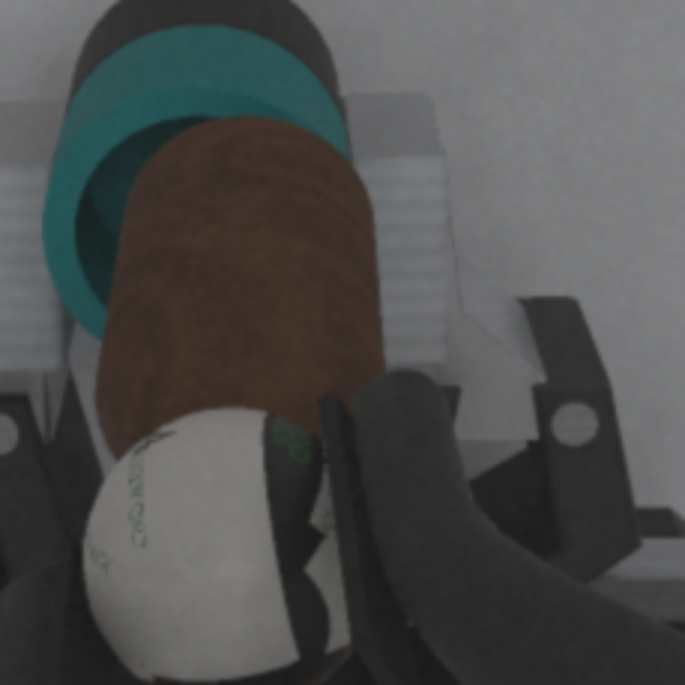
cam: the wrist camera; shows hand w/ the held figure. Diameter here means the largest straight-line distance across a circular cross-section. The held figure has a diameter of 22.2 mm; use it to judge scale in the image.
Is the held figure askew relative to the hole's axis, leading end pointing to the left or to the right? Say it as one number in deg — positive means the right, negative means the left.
+1
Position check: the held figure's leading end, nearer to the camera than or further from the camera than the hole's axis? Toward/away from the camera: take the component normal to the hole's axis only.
nearer
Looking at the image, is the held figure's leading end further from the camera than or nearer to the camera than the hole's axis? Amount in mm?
nearer, 3 mm
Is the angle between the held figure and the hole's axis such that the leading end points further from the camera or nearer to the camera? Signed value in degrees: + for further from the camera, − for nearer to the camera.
-3
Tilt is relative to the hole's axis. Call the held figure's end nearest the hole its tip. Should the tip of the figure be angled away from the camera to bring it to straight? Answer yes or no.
yes
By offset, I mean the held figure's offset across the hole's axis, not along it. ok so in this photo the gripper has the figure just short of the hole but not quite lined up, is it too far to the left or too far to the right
too far to the right
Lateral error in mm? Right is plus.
4 mm
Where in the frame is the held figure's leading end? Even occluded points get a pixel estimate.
[249, 229]
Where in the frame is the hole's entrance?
[199, 234]
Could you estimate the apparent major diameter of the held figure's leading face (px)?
239 px
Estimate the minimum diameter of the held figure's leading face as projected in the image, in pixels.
216 px
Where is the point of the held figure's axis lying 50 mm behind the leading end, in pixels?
[233, 543]
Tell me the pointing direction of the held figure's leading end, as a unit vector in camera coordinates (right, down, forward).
[0.05, -0.39, 0.92]
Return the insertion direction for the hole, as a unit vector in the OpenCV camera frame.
[0.02, -0.34, 0.94]
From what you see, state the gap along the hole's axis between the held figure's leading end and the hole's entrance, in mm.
5 mm
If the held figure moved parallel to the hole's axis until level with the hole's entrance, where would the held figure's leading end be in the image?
[248, 209]
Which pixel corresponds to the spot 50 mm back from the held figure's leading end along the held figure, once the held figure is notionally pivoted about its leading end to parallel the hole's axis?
[253, 506]
